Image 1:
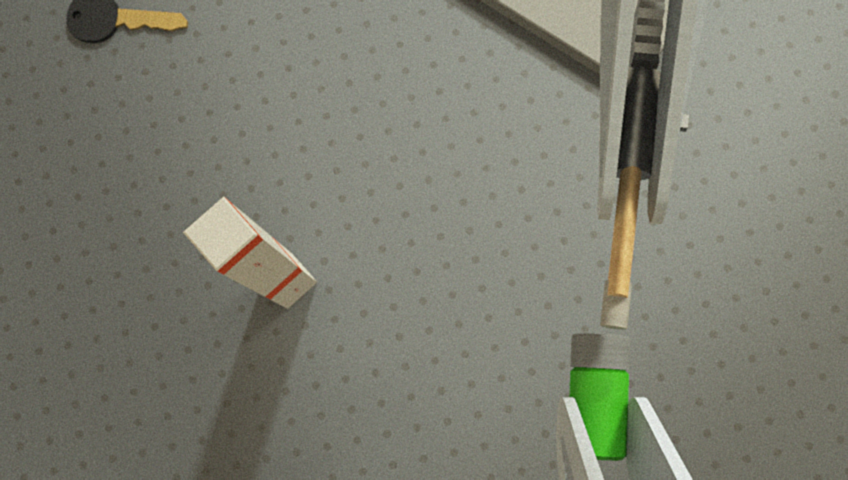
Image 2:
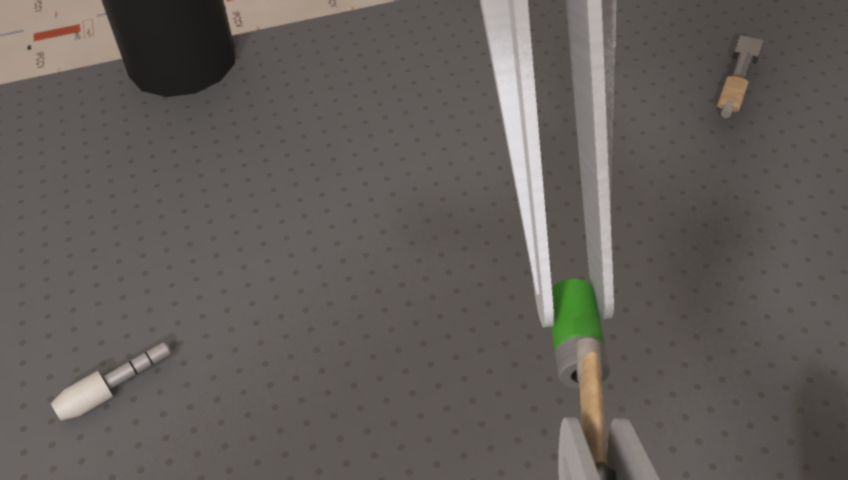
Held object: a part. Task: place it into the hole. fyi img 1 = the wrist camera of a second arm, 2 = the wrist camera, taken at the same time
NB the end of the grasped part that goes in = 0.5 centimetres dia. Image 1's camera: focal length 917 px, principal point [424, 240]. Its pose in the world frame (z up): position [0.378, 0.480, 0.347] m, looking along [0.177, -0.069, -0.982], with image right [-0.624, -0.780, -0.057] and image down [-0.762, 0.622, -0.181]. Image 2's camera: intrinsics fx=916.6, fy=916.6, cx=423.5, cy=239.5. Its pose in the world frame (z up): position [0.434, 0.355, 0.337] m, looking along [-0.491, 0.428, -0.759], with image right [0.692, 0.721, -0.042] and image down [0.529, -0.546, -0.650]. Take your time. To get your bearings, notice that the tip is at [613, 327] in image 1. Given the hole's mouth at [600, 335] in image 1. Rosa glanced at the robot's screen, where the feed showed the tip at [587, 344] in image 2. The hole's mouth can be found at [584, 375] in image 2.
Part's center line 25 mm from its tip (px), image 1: [627, 198]
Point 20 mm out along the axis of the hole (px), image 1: [603, 236]
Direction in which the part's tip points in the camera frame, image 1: [-0.15, 0.97, -0.19]
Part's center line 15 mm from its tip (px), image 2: [591, 406]
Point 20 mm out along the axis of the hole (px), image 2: [598, 455]
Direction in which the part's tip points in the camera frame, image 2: [0.06, -0.77, 0.64]
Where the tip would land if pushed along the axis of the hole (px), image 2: [586, 340]
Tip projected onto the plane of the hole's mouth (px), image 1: [613, 332]

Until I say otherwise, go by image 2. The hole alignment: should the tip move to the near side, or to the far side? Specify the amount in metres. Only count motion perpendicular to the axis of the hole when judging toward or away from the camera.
0.0130 m to the far side

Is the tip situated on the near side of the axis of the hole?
Yes

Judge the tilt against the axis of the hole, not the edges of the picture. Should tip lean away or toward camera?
away

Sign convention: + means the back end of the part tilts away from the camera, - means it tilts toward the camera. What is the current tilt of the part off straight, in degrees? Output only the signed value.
+2

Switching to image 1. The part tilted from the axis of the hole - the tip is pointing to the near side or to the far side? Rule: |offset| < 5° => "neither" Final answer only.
neither

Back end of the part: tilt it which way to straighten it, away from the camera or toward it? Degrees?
Toward the camera, 3°
